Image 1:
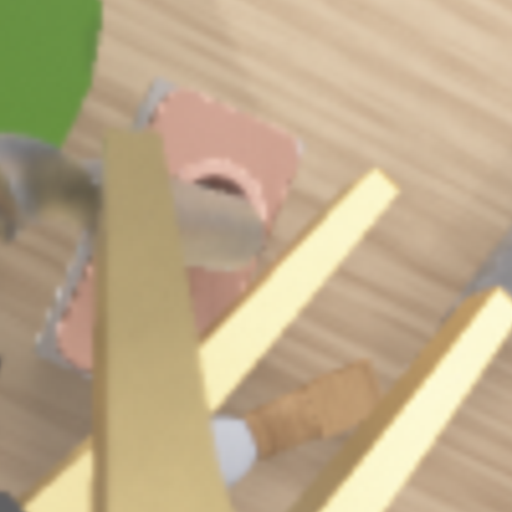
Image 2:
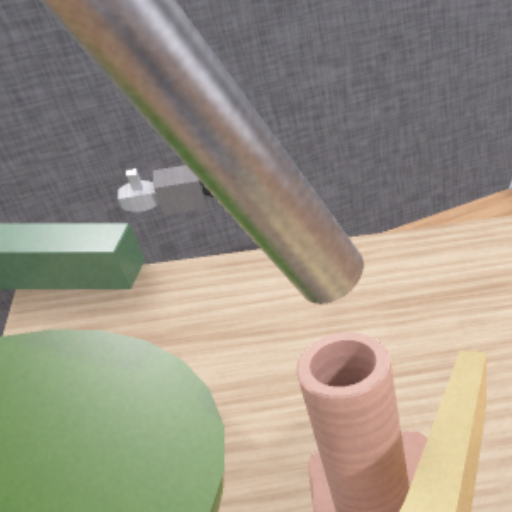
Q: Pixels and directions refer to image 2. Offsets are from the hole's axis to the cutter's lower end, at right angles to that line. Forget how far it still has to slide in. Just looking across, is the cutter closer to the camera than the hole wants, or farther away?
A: closer

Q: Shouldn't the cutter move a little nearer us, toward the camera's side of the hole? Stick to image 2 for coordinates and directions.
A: No

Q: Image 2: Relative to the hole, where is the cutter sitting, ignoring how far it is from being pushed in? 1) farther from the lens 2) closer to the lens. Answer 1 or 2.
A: 2

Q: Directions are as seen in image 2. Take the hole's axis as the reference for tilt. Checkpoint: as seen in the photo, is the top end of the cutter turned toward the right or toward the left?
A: left

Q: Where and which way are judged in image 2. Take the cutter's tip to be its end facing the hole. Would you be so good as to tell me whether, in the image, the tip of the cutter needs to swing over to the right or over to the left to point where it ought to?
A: It needs to swing 21° over to the left.

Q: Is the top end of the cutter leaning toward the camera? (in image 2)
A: Yes

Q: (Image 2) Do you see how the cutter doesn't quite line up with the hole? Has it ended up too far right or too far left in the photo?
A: It's ended up too far right.
